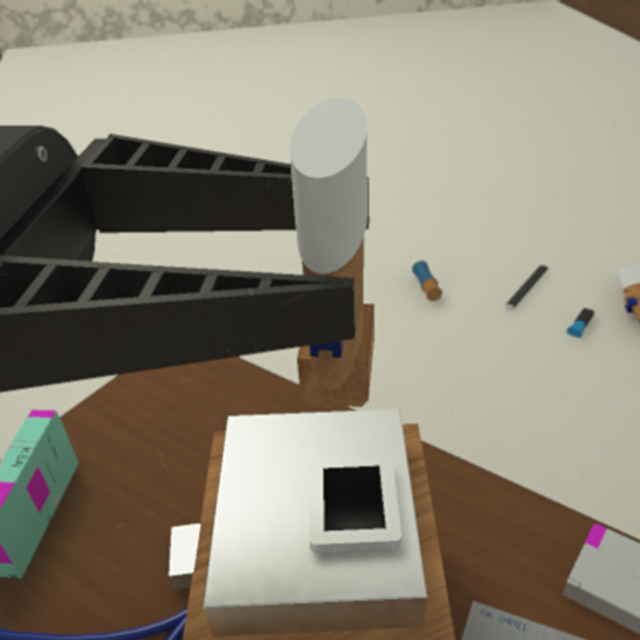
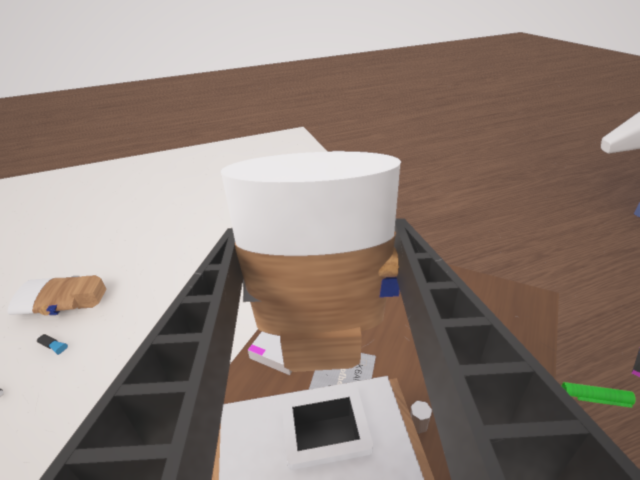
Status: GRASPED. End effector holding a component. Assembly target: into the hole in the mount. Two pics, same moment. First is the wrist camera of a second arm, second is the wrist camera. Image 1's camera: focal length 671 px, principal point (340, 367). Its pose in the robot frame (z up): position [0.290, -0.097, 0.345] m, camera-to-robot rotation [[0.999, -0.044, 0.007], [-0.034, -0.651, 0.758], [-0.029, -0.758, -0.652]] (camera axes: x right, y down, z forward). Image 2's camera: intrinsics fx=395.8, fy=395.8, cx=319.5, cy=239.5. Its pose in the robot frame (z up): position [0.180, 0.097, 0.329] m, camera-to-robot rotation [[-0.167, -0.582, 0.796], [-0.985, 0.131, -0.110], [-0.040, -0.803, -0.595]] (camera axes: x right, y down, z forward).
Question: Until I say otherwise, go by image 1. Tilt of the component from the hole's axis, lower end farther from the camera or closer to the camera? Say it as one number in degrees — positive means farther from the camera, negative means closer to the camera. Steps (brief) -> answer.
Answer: Lower end at (339, 382)
50 mm back along its center line: (334, 263)
If it were straight, that would be at (334, 263)
The difference has a component of 0.0 px closer to the camera
At about 1.71 px/mm, that's 0.0 / 1.71 = 0.0 mm
Its upper end leans asin(0.0 / 50) = 0° that way
Answer: 0

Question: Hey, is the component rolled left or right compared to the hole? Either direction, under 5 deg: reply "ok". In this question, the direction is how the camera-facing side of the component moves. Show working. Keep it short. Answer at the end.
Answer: Across its lower end, its midline runs from (314, 381) to (364, 383)
Matched to the hole, that would run from (314, 383) to (364, 381)
So it's rolled about 7° left
Answer: Left

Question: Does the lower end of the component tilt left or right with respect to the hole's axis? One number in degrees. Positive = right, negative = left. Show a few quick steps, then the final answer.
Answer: Lower end at (339, 382)
50 mm back along its center line: (334, 263)
If it were straight, that would be at (334, 263)
The difference has a component of 0.0 px left
At about 3.2 px/mm, that's 0.0 / 3.2 = 0.0 mm
Its upper end leans asin(0.0 / 50) = 0° that way
Answer: 0

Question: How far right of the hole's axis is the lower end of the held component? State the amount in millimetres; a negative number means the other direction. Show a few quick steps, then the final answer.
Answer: Lower end at (339, 382), hole at (353, 496)
Gap along the axis ≈ 65.8 mm
Pushed straight in, it lands at (344, 497)
Its miss has a component of 9.0 px left
Scale that way ≈ 2.35 px/mm
Offset = 9.0 / 2.35 = 3.8 mm
Answer: -3.8
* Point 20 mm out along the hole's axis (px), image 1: (352, 465)
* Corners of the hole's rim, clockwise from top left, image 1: (322, 467), (379, 465), (386, 528), (323, 531)
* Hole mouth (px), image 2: (324, 422)
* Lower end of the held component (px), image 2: (321, 352)
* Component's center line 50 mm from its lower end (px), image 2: (316, 267)
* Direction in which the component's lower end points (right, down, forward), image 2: [0.04, 0.80, 0.59]
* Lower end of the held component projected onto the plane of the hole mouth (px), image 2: (326, 429)
